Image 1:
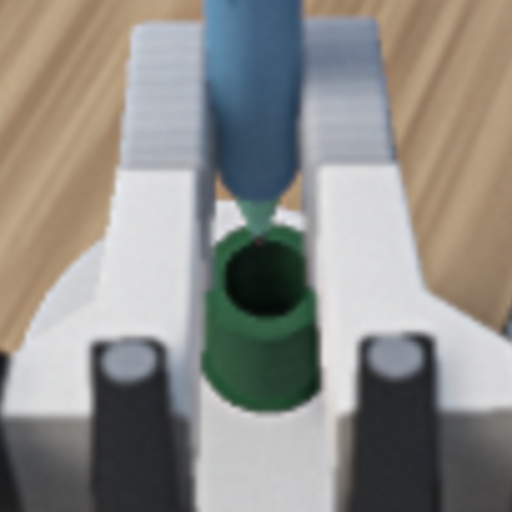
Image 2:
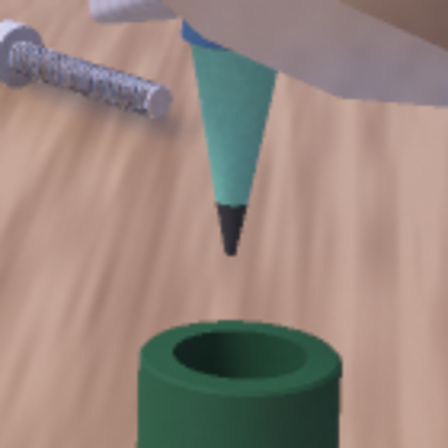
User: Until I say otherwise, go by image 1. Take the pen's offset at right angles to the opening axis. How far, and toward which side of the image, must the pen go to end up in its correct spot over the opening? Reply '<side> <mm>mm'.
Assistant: right 1mm

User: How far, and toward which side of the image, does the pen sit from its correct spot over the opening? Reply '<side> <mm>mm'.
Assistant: left 1mm

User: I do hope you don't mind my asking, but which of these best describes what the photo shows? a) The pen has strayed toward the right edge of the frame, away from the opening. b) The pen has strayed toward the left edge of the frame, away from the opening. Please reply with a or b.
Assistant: b

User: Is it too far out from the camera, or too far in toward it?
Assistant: Too far out from the camera, 1 mm.

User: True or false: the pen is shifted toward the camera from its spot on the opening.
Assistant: False

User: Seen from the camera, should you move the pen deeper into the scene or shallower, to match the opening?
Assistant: Shallower
